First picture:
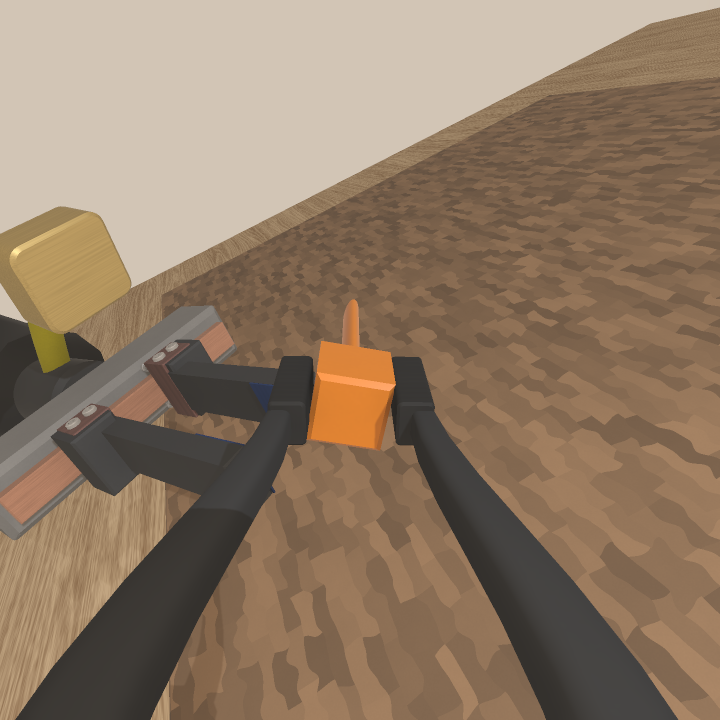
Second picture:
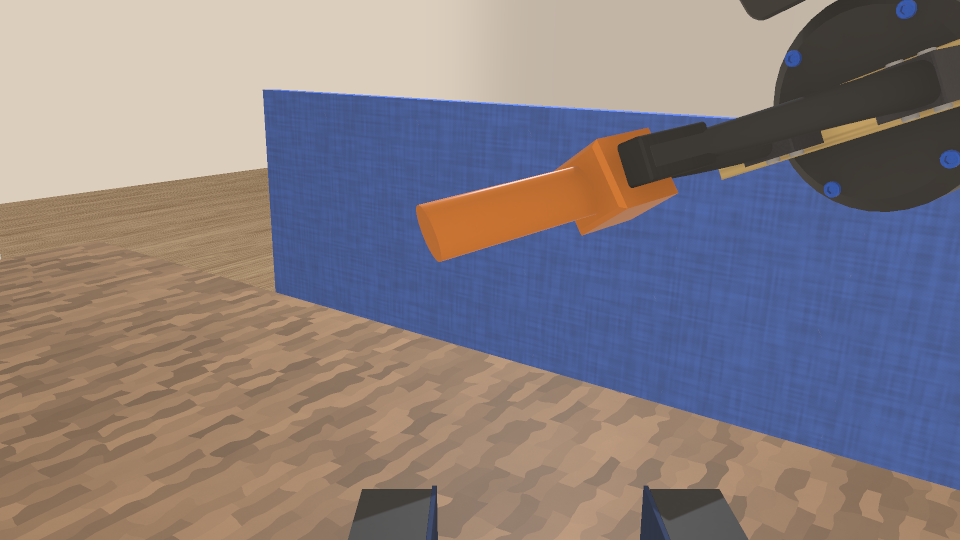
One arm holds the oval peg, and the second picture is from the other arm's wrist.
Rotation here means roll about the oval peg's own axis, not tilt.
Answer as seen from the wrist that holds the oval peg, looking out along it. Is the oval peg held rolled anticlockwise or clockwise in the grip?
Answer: Clockwise
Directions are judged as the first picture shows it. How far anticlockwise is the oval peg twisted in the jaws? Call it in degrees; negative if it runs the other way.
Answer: -10
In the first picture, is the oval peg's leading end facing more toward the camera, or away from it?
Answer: Away
